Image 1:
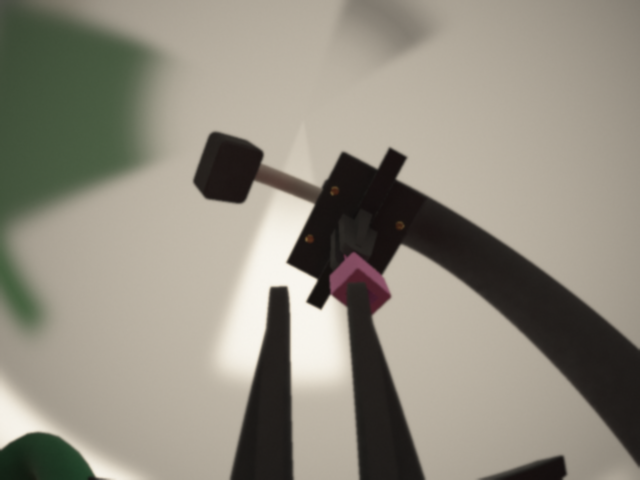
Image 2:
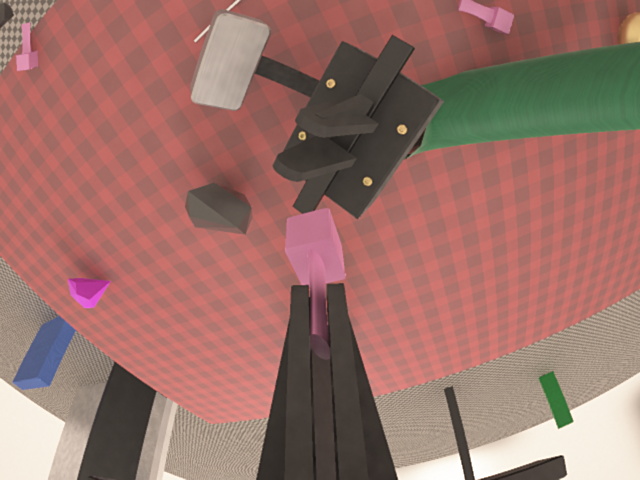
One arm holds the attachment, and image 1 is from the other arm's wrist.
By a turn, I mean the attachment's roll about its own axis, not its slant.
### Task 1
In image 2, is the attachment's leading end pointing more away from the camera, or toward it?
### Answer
Away
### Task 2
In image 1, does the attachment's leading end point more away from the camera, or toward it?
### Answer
Toward
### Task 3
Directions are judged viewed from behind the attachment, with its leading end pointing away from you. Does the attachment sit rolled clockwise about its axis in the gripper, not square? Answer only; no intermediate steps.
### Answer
No
